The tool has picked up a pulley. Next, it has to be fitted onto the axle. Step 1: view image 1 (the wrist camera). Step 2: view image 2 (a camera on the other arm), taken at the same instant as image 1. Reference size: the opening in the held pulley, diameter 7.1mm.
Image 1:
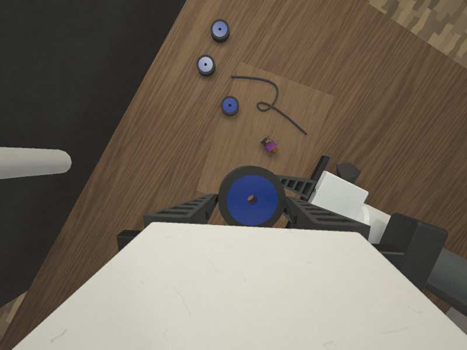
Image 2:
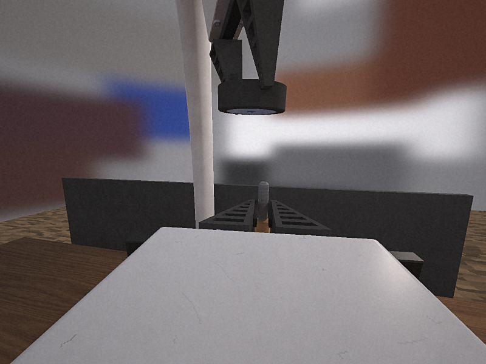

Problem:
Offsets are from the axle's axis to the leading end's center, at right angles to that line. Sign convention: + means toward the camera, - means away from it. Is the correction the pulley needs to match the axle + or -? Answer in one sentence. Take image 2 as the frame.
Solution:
The correction is +.
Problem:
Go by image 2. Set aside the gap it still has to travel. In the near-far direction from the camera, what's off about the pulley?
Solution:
It's too far from the camera.
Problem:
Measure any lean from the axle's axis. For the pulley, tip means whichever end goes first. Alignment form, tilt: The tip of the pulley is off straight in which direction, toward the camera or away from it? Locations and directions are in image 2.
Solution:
The tip is off straight by 2° away from the camera.
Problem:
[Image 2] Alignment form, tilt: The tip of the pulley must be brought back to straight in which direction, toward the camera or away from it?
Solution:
The tip must be brought back 2° toward the camera.
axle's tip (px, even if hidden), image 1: (261, 183)
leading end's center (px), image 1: (248, 195)
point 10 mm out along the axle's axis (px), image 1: (263, 184)
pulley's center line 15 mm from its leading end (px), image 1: (252, 200)
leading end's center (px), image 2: (251, 111)
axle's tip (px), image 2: (263, 182)
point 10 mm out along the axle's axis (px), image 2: (264, 167)
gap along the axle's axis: 47 mm
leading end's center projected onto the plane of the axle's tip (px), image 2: (250, 177)
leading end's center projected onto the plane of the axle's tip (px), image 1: (243, 185)
